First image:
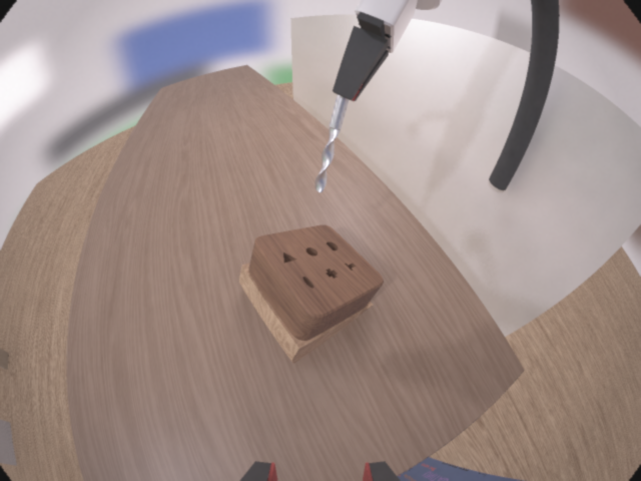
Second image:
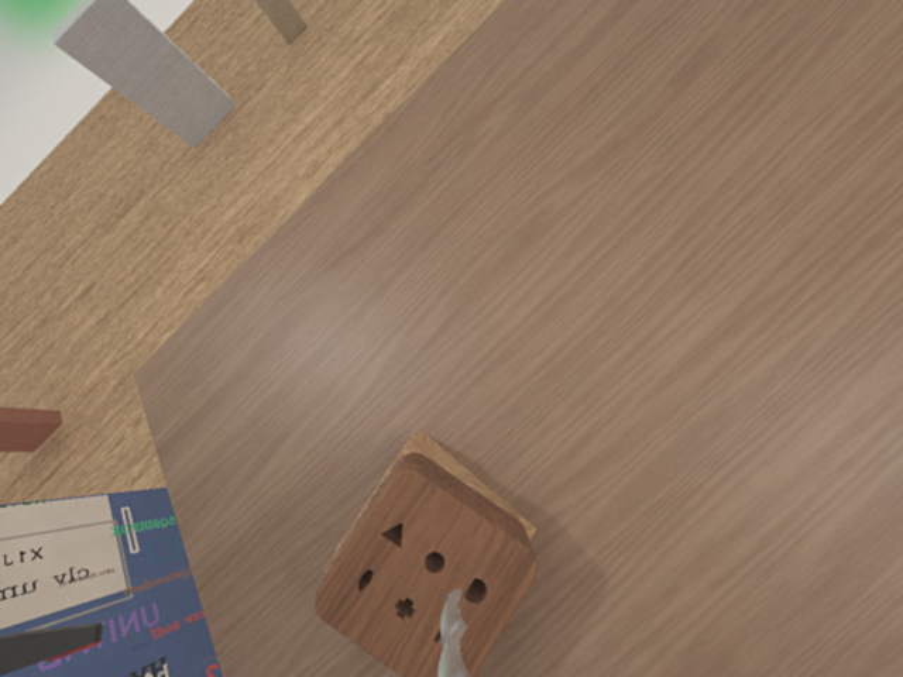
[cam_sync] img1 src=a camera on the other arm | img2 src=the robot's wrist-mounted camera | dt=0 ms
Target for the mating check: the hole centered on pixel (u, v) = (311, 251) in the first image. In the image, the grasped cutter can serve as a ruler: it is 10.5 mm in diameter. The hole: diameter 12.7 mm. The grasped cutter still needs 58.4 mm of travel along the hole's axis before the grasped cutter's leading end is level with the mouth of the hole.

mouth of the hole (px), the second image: (434, 562)

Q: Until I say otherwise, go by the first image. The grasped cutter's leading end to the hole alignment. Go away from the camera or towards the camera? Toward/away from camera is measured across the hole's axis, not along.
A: towards

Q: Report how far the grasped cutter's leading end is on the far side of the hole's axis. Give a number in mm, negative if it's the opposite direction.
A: 13.0

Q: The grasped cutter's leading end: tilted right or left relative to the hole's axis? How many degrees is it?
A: 6.4° right

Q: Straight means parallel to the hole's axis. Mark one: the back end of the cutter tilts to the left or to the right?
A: left
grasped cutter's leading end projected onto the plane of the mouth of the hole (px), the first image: (299, 238)
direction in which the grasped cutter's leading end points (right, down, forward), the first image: [-0.23, 0.80, 0.55]
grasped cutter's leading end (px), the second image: (453, 597)
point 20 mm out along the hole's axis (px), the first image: (318, 236)
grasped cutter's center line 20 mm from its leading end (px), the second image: (453, 626)
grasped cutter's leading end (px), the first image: (318, 190)
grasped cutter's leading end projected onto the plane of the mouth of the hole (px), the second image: (453, 532)

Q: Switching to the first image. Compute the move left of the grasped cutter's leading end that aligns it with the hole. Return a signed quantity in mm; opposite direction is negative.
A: -16.1

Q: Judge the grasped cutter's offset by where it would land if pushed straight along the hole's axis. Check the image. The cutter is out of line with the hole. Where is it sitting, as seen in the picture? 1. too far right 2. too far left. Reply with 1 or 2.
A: 2
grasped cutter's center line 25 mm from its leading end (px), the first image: (325, 164)
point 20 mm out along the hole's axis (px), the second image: (432, 583)
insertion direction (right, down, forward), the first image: [-0.34, 0.76, 0.56]
